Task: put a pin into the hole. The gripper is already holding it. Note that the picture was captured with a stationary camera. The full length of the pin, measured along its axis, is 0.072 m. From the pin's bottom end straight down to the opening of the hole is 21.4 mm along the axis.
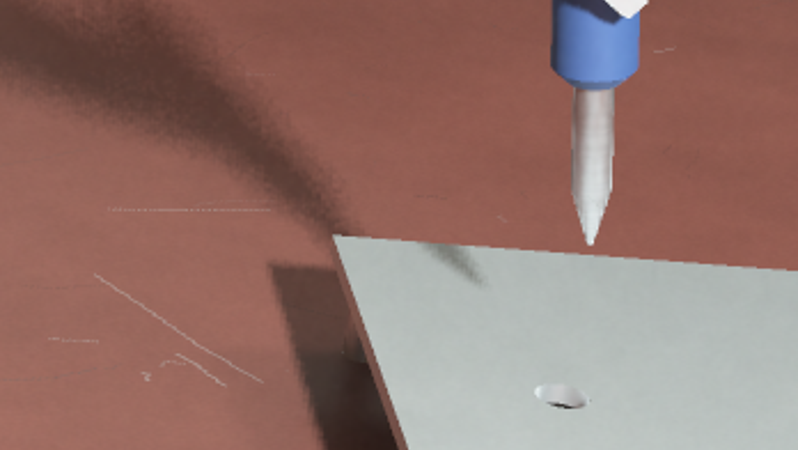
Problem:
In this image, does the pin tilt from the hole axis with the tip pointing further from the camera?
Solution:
Yes
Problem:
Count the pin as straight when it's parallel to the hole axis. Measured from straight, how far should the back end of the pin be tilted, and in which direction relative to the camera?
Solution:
5°, away from the camera
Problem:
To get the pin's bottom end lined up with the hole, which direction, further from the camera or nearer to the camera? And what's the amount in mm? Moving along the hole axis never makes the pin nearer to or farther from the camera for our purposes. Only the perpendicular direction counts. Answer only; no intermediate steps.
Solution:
1.3 mm nearer
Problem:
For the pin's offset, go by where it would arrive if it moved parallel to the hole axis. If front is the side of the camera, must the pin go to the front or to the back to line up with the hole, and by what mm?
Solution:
To the front, 1.3 mm.
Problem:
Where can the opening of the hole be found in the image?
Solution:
(562, 396)
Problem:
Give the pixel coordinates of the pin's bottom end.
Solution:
(589, 243)
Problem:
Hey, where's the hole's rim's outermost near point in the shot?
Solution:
(560, 407)
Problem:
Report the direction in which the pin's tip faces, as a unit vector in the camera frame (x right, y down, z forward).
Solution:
[-0.01, 0.92, 0.40]
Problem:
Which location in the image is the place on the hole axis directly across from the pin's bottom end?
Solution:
(589, 247)
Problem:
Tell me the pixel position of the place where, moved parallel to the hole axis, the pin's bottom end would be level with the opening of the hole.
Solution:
(562, 392)
